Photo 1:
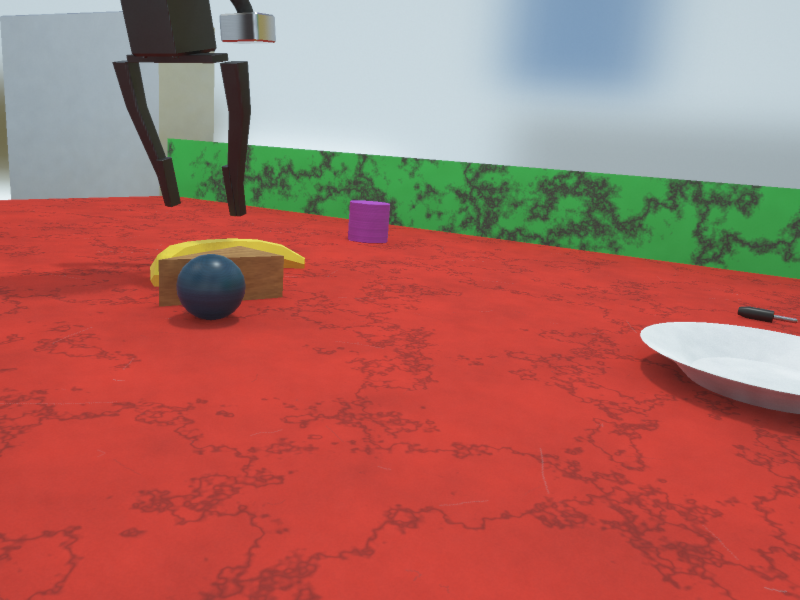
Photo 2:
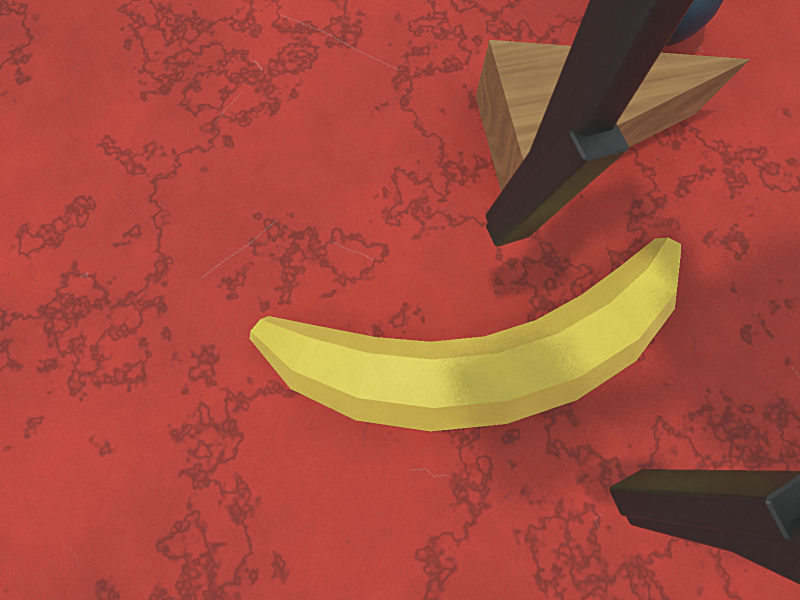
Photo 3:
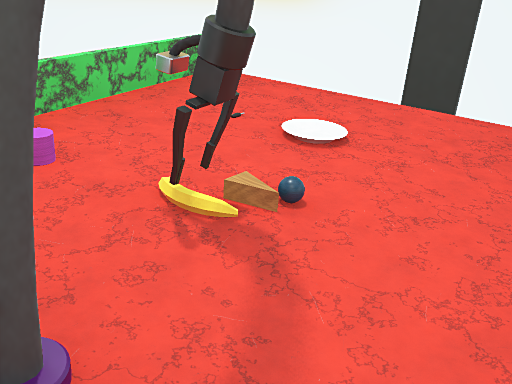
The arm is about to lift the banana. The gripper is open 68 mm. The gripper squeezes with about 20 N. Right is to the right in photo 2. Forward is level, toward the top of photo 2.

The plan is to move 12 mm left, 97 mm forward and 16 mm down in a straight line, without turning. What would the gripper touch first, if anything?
Nothing
